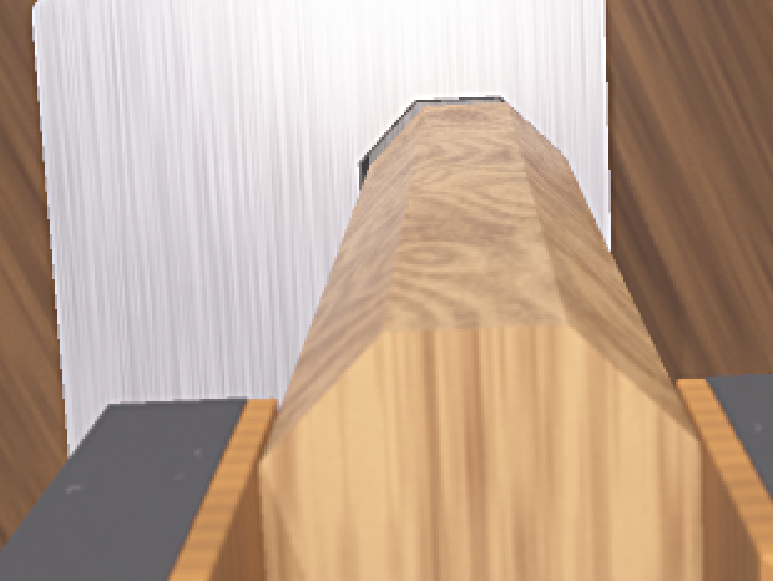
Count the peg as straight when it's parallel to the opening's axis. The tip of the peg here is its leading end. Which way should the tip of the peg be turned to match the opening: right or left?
Left
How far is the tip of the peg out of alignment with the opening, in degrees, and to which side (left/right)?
3 degrees, right
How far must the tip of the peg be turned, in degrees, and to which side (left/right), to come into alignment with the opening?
3 degrees, left
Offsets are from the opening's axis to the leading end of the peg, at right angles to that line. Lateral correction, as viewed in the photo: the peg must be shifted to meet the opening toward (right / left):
Left
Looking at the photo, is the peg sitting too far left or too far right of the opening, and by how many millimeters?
Too far right, 1.1 mm
